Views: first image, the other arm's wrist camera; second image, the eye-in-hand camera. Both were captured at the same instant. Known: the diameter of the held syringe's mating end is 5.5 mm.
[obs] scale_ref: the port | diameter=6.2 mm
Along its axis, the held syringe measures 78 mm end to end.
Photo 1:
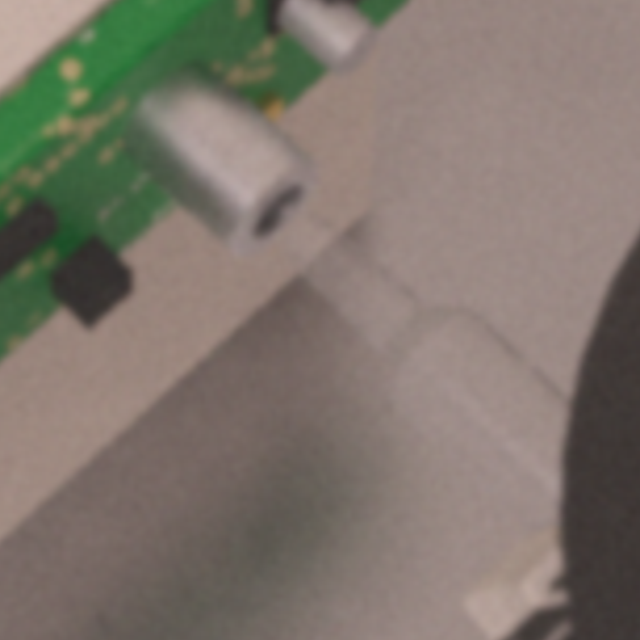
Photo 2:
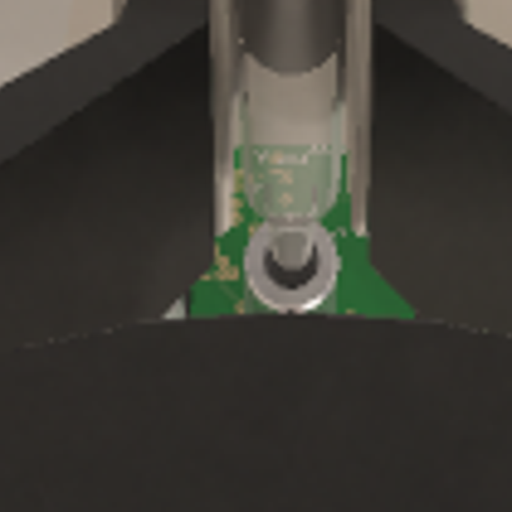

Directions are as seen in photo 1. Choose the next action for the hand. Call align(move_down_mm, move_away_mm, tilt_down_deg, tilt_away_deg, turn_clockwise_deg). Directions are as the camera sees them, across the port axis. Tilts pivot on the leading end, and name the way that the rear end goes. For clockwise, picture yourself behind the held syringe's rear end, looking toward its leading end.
align(-0.1, -0.2, 0, 0, 0)
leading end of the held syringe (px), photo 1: (298, 232)
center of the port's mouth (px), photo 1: (278, 211)
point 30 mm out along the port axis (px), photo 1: (534, 449)
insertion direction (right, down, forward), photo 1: [-0.69, -0.66, 0.28]
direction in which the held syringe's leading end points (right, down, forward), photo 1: [-0.69, -0.66, 0.28]
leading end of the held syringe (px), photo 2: (291, 247)
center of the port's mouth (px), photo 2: (291, 259)
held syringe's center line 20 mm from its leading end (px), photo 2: (291, 156)
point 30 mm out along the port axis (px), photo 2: (291, 119)
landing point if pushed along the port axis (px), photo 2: (291, 257)
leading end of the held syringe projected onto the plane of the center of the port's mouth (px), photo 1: (278, 213)
